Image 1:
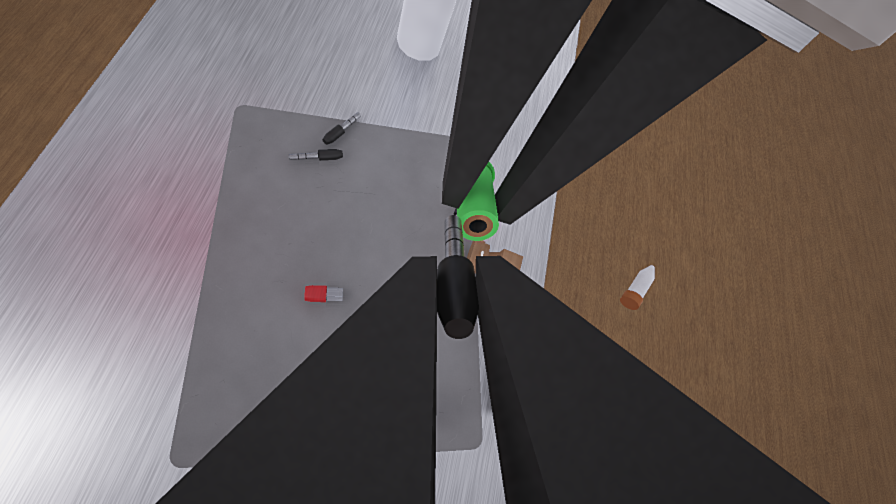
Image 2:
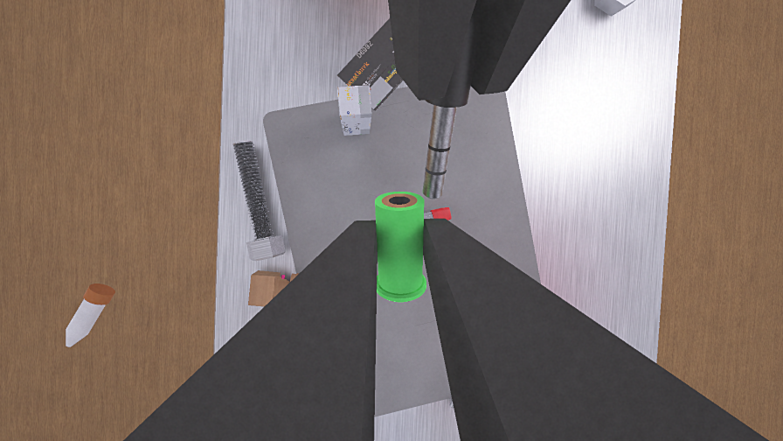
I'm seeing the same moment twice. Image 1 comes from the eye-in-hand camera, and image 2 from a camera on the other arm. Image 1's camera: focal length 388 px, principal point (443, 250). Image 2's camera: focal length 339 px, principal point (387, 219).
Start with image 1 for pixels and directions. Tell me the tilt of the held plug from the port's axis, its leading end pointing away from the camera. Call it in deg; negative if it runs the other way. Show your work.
If it were straight, the held plug would be seen about 42° from end-on
It's seen about 30° from end-on
Its tail end leans 42 - 30 = 12° towards the camera, so its leading end points away from the camera
So: 12
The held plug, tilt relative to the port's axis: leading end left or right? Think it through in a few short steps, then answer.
Leading end at (452, 221)
50 mm back along its center line: (458, 316)
If it were straight, that would be at (455, 340)
The difference has a component of 5.0 px right
At about 3.66 px/mm, that's 5.0 / 3.66 = 1.4 mm
Its tail end leans asin(1.4 / 50) = 2° that way, so its leading end points left
So: Left
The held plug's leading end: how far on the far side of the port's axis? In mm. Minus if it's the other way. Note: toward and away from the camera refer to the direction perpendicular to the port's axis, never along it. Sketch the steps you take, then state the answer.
Image 1: leading end at (452, 221), port at (478, 226)
Image 2: leading end at (432, 195), port at (399, 200)
Let g be the gap along the axis, d the offset away from image 1's camera, and s the offset to the right in image 1
s ≈ -9.3 mm
In image 1 it looks -2.7 mm out along the axis: 0.68 g + 0.73 d + 0.03 s = -2.7
In image 2 it looks 1.5 mm out along the axis: 0.92 g + 0.34 d - 0.19 s = 1.5
Solving: g = 1.4 mm, d = -4.6 mm
So: -4.6
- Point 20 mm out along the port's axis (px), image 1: (481, 265)
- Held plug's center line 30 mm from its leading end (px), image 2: (445, 100)
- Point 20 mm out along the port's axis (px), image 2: (398, 137)
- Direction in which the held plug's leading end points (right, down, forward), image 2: [-0.04, 0.79, 0.61]
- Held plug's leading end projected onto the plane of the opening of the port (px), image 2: (431, 199)
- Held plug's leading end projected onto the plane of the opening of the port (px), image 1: (452, 218)
